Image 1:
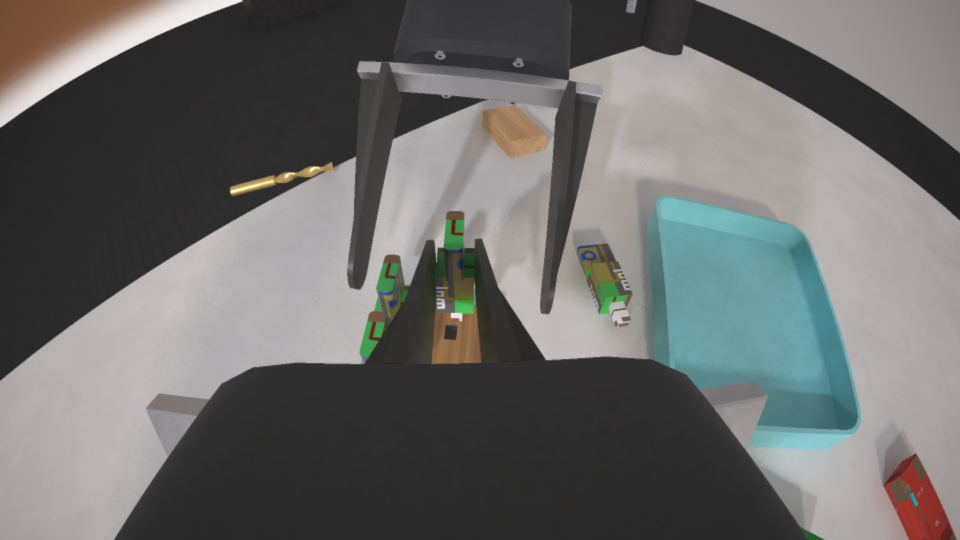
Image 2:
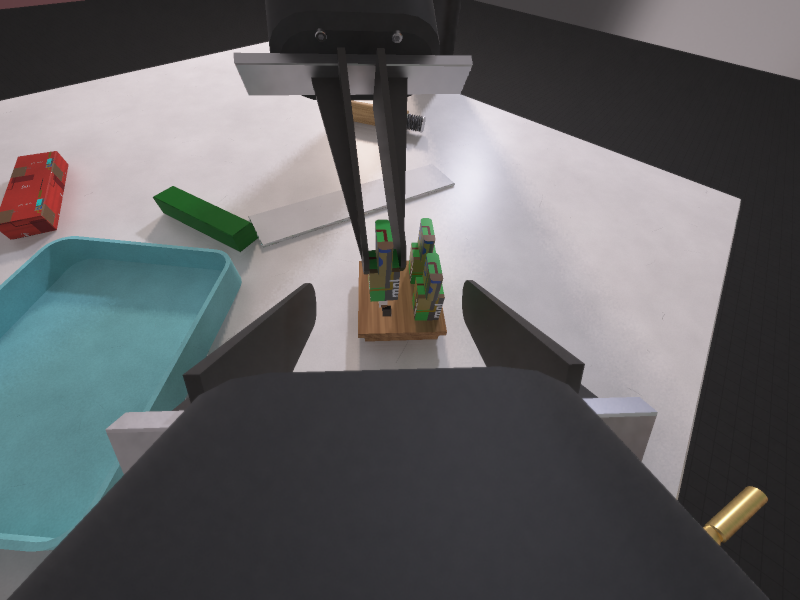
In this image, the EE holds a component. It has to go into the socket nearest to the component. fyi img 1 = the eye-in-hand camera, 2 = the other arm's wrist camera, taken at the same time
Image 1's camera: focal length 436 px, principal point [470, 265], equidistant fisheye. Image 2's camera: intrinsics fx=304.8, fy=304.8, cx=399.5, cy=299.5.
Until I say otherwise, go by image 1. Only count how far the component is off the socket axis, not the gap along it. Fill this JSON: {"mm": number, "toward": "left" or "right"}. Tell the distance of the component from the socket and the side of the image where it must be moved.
{"mm": 3.0, "toward": "left"}

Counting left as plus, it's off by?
-3.0 mm

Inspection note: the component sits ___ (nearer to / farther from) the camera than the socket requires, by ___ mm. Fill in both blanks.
Farther from, 1.5 mm

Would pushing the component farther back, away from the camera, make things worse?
Yes
